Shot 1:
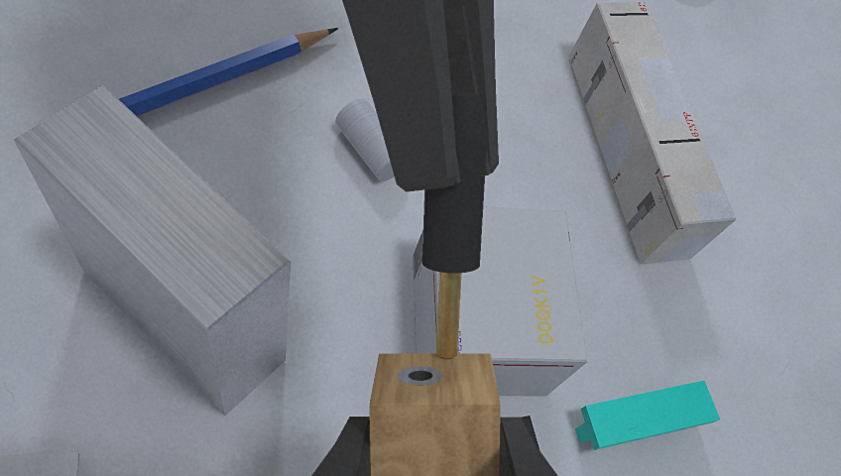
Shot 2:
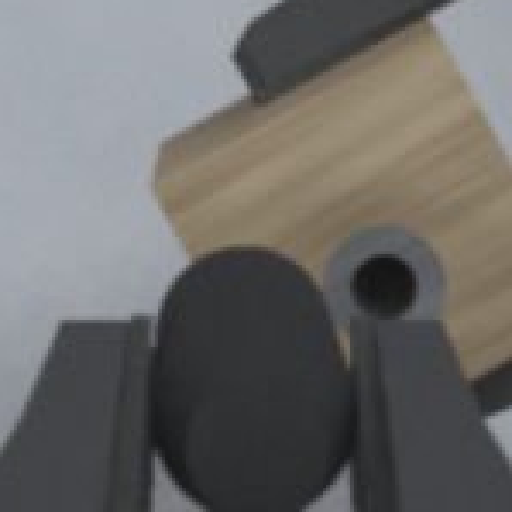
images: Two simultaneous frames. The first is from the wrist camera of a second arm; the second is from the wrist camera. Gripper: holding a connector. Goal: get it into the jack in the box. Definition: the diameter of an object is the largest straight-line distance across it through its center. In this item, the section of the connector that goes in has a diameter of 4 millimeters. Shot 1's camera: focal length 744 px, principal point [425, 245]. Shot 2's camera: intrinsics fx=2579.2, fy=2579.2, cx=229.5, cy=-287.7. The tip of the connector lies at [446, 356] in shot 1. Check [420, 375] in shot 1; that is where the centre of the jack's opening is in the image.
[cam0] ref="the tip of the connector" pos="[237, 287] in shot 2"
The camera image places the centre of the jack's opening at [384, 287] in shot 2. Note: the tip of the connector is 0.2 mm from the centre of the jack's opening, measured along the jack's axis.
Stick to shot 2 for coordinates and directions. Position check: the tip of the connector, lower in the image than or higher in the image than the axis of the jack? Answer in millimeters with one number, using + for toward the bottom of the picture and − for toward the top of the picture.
0.0
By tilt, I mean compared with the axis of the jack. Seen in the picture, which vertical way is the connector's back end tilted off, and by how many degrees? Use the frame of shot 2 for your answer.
Up, 3°
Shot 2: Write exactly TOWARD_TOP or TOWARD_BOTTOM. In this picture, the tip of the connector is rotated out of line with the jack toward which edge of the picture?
TOWARD_BOTTOM
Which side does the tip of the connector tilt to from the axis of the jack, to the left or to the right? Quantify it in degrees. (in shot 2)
1 degree left
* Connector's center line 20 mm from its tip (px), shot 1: [451, 253]
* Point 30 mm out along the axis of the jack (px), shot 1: [419, 206]
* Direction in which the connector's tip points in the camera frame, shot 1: [-0.03, 0.96, 0.29]
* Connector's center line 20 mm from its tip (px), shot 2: [244, 341]
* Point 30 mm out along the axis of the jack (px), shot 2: [413, 406]
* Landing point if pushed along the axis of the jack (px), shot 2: [237, 286]
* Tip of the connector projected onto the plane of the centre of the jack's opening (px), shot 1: [446, 357]
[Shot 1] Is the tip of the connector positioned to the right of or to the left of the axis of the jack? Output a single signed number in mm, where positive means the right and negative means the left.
4.7
